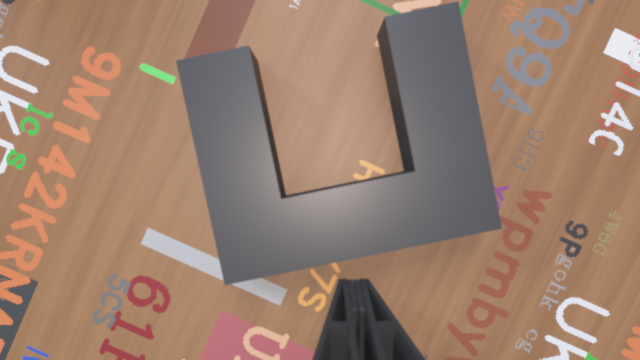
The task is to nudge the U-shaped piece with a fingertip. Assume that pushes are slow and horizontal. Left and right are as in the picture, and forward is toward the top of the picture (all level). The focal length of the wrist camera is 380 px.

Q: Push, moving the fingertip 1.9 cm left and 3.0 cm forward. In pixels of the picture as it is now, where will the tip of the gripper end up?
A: (295, 213)

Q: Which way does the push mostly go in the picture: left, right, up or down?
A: up

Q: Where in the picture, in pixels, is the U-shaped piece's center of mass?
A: (342, 163)

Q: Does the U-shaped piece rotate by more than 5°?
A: Yes
